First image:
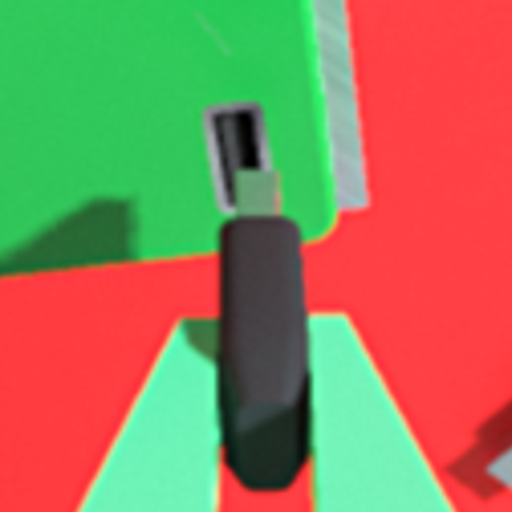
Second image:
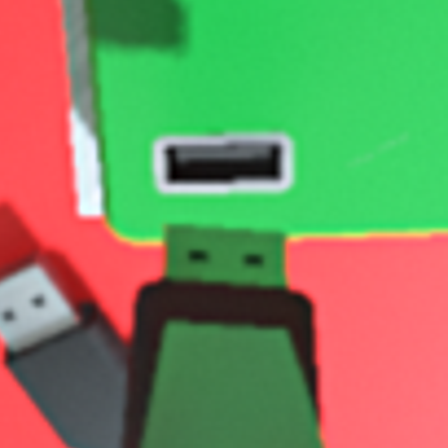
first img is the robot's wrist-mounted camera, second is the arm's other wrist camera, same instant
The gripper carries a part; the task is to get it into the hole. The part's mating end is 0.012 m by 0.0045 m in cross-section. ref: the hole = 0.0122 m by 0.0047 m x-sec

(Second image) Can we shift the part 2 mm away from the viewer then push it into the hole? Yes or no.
No. That move goes the wrong way. Roll the part 7 degrees anticlockwise, as seen from its tail end. Move the part 2 mm toward the viewer. Then slide it straight in.
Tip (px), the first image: (257, 218)
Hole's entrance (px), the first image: (240, 158)
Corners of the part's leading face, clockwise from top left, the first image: (234, 169), (278, 169), (278, 264), (236, 265)
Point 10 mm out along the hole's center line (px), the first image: (239, 205)
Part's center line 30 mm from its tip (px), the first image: (264, 395)
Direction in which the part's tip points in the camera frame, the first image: [-0.03, -0.59, 0.81]
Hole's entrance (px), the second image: (223, 163)
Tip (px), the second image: (224, 245)
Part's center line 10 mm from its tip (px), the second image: (223, 303)
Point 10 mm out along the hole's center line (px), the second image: (223, 214)
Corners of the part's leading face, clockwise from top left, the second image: (164, 221), (287, 230), (282, 268), (161, 259)
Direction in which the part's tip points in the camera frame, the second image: [0.00, -0.59, 0.81]
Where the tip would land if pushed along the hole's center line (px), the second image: (223, 179)
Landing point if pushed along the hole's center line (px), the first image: (256, 156)
